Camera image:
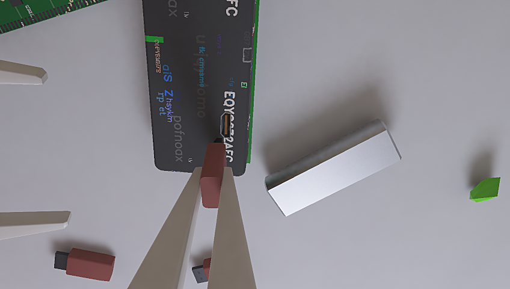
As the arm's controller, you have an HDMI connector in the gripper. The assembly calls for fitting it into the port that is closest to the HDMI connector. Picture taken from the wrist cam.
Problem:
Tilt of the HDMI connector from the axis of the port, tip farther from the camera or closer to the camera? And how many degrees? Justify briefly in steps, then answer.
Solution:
If it were straight, the HDMI connector would be seen about 29° from end-on
It's seen about 32° from end-on
Its back end leans 32 - 29 = 3° farther from the camera, so its tip points closer to the camera
Final answer: closer, 3 degrees

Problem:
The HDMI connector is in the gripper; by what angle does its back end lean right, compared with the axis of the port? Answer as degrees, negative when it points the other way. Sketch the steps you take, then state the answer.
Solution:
Tip at x=218, y=148
30 mm back along its center line: x=213, y=181
If it were straight, that would be at x=209, y=178
The difference has a component of 4.2 px right
At about 2.1 px/mm, that's 4.2 / 2.1 = 2.0 mm
Its back end leans asin(2.0 / 30) = 4° that way, so its tip points left
Final answer: 4

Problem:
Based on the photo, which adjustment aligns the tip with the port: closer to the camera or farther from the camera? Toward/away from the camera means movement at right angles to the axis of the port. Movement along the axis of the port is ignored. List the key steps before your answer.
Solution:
Tip at x=218, y=148, port at x=225, y=125
Gap along the axis ≈ 1.8 mm
Pushed straight in, it lands at x=219, y=147
Its miss has a component of 22.6 px farther from the camera
Scale that way ≈ 1.64 px/mm
Offset = 22.6 / 1.64 = 13.8 mm
Final answer: closer

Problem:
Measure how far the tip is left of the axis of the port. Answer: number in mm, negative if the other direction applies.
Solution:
0.1

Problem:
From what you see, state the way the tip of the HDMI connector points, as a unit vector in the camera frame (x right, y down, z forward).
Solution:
[0.00, -0.53, 0.85]

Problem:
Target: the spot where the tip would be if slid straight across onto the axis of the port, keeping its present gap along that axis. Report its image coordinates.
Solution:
x=225, y=126
